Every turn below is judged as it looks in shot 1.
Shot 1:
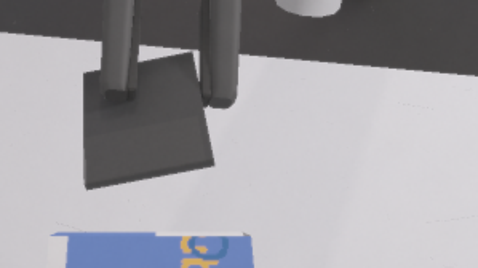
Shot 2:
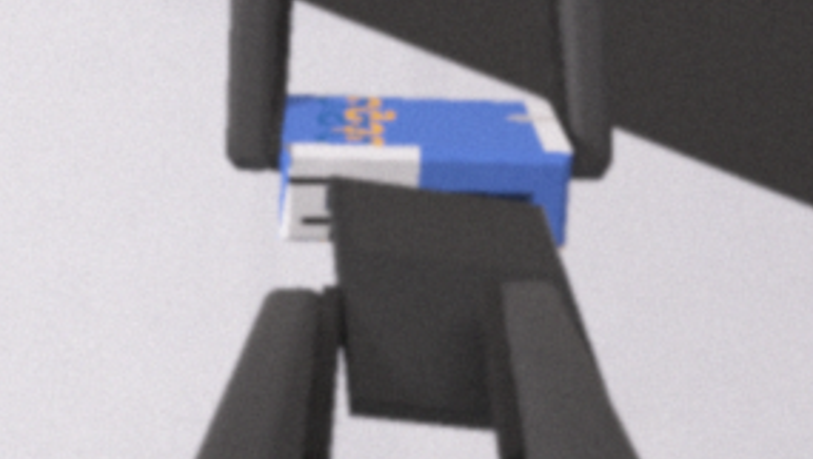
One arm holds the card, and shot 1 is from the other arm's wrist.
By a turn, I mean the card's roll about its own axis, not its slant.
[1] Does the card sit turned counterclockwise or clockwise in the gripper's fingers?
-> Counterclockwise

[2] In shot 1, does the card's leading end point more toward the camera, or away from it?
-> Toward

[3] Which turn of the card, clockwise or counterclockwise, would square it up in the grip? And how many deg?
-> Clockwise, 16°
